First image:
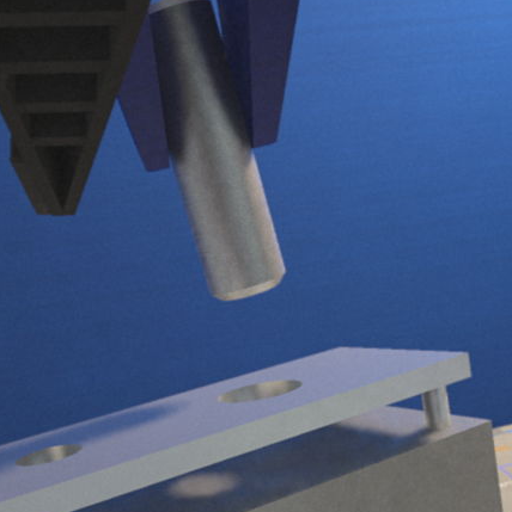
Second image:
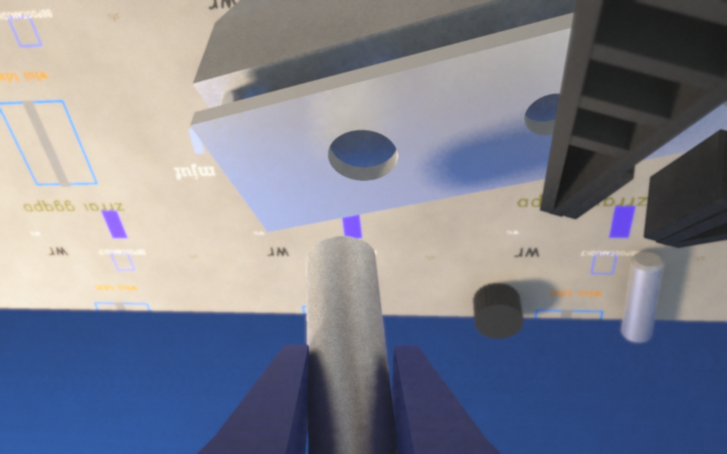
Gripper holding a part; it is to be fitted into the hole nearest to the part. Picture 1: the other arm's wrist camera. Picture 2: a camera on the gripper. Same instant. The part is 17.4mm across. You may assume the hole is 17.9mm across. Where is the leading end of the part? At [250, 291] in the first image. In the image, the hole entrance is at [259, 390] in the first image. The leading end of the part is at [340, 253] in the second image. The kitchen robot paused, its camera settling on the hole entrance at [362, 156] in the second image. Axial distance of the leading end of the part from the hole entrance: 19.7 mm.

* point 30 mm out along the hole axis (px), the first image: [232, 248]
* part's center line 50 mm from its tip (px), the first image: [183, 60]
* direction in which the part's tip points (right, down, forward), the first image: [0.29, 0.92, 0.26]
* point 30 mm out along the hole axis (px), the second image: [358, 250]
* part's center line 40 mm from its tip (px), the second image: [350, 403]
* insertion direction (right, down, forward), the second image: [0.03, -0.77, 0.64]
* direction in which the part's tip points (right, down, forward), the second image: [-0.07, -0.73, 0.68]
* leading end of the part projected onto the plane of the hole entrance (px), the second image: [344, 195]
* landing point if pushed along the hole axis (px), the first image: [266, 376]

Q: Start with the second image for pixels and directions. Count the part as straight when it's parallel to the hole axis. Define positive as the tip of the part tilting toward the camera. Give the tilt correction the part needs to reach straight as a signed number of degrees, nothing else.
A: 3

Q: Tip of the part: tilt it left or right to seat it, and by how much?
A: Right by 6°

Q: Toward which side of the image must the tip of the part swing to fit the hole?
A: Right

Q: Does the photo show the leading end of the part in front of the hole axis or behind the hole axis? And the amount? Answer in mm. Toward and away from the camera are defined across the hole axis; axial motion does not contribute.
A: behind, 15.2 mm

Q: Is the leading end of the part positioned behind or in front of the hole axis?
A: behind
